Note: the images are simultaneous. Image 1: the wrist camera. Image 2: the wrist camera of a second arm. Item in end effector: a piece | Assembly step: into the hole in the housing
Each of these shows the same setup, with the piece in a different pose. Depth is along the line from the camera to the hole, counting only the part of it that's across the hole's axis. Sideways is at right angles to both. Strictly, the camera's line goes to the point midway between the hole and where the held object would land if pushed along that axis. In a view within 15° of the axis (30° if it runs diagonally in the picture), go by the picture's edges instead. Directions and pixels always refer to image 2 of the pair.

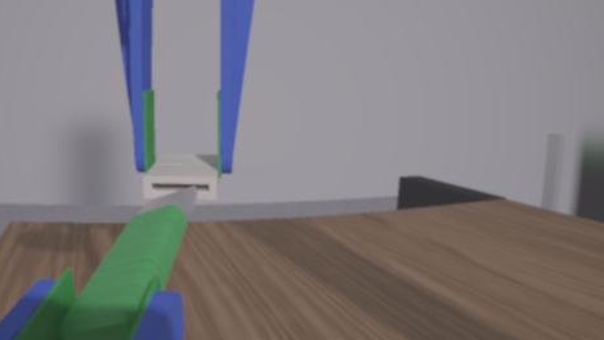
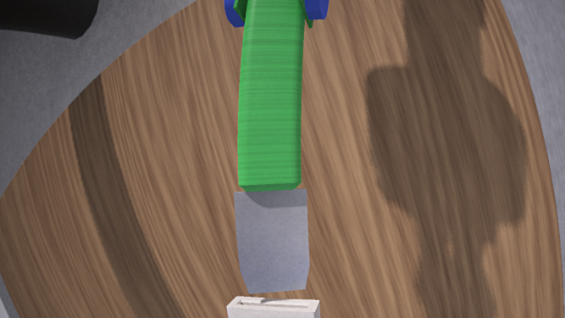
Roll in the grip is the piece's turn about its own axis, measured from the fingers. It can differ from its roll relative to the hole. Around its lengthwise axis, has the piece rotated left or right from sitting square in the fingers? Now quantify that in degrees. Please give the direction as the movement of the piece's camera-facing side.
Right, 19°

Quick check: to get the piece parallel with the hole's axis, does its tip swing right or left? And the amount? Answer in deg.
0°

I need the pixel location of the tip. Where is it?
(277, 291)

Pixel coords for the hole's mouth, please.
(272, 304)

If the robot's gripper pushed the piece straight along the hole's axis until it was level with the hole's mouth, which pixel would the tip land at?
(278, 303)

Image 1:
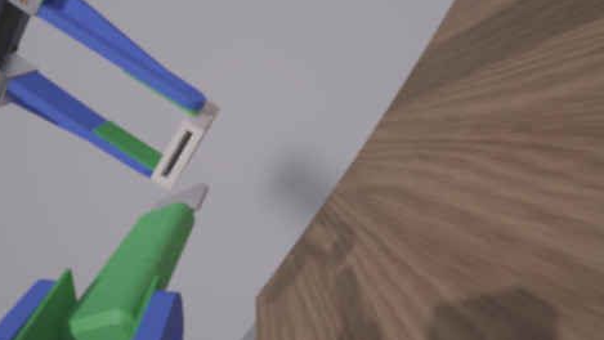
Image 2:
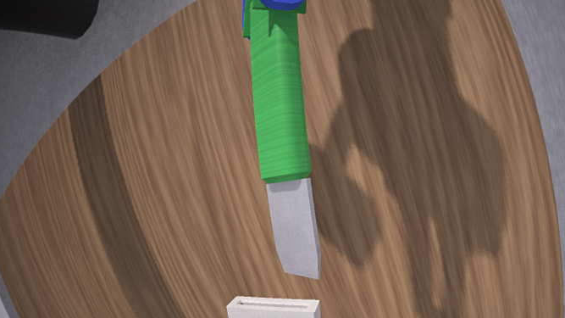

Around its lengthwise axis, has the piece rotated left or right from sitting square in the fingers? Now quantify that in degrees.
Right, 22°

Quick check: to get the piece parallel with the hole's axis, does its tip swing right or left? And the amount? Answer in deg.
Left, 6°

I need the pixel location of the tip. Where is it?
(301, 275)

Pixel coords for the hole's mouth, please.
(272, 304)

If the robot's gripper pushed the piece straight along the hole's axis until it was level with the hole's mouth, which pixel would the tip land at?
(302, 293)

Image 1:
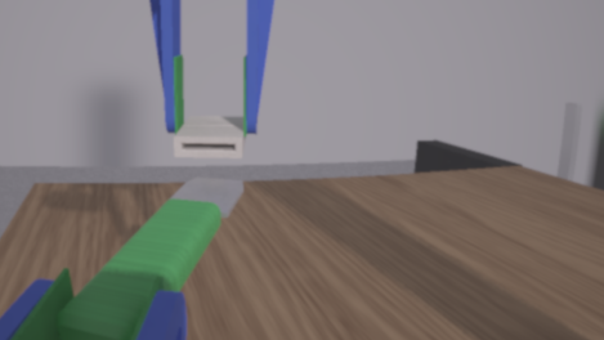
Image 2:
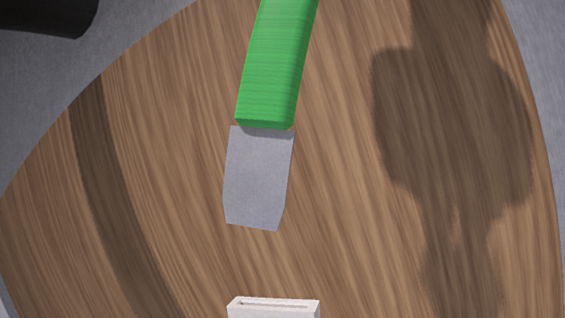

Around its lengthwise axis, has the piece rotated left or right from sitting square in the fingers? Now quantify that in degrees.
0°

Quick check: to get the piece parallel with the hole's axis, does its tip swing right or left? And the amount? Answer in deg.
Right, 8°

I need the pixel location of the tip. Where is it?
(250, 227)

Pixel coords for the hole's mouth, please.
(272, 304)

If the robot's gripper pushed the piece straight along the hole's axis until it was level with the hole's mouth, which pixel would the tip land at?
(257, 295)

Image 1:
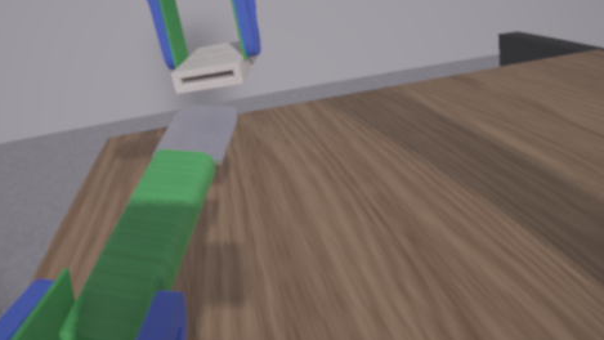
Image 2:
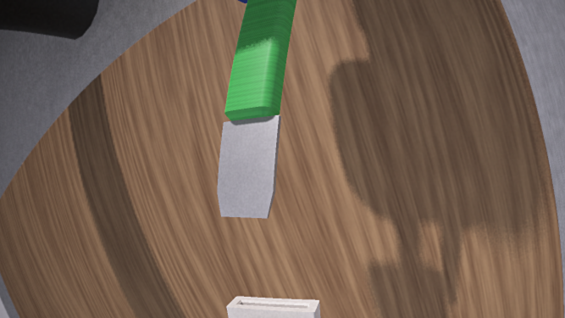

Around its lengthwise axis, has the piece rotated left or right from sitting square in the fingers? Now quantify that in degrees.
Right, 2°

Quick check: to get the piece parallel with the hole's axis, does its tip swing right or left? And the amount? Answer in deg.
Right, 5°

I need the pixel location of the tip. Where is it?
(243, 217)

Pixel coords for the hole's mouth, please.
(272, 304)

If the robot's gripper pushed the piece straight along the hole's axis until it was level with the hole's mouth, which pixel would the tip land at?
(251, 298)

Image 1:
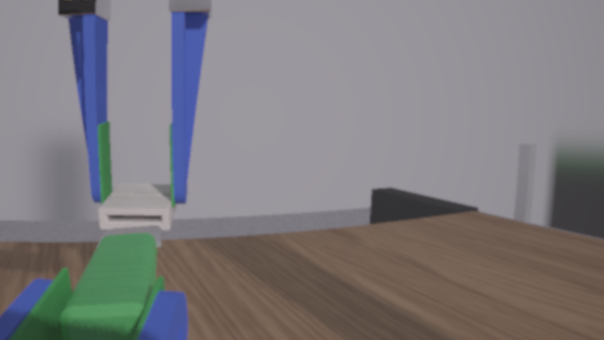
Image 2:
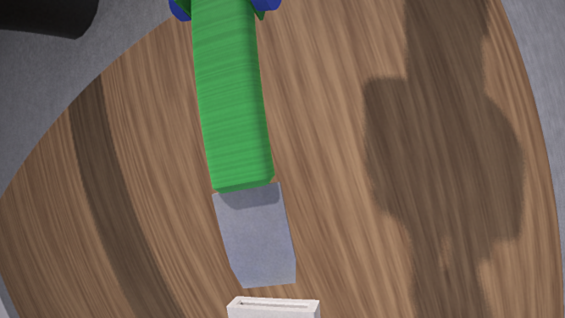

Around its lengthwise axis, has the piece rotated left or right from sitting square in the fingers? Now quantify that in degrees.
Right, 5°

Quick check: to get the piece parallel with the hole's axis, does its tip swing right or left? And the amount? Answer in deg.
Left, 9°

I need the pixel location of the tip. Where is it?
(268, 285)

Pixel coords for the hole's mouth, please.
(272, 304)

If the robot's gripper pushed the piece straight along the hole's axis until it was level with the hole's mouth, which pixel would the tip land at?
(270, 301)
